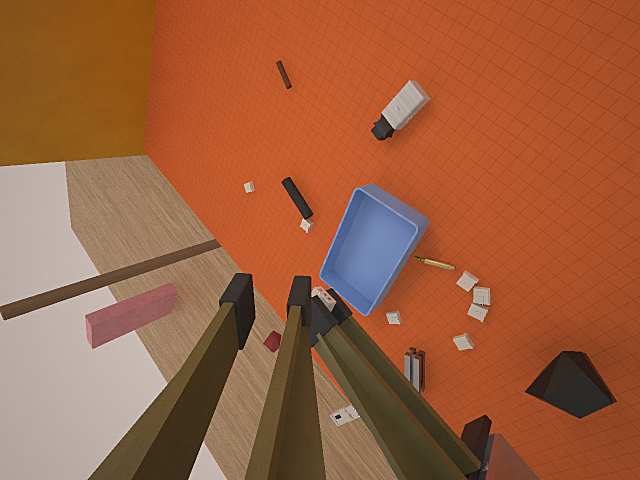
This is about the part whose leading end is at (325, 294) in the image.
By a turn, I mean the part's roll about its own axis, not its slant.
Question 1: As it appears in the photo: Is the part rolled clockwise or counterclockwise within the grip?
clockwise
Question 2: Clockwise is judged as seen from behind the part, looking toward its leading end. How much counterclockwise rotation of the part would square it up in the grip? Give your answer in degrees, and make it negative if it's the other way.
-8
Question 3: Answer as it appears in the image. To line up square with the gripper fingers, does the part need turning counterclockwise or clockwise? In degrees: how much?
8° counterclockwise
